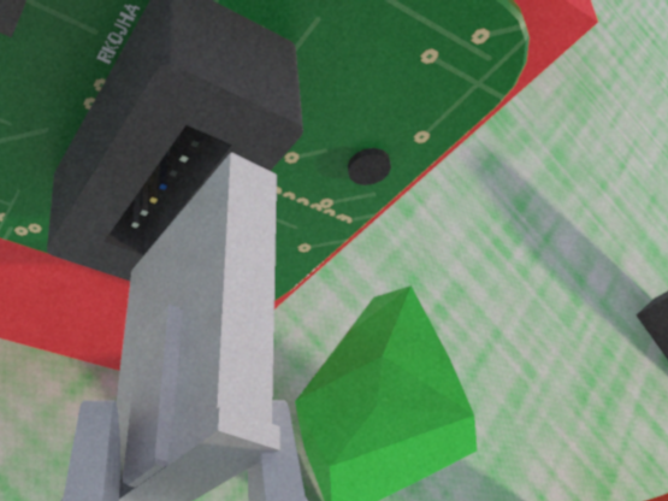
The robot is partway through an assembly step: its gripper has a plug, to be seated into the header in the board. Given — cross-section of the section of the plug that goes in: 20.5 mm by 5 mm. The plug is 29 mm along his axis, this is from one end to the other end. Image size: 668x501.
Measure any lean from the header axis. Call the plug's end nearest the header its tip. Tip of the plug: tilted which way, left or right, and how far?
3.7° to the right
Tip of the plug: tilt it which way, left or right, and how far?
3.7° to the left
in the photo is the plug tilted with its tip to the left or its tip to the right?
right
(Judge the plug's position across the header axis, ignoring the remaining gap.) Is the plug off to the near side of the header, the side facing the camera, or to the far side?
near
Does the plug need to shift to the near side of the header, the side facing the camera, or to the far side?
far
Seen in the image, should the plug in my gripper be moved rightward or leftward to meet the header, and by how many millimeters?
Leftward, 3.8 mm
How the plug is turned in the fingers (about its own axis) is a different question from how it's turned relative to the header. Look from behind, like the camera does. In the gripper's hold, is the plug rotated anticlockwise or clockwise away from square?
It's rotated clockwise by 29.4 degrees.
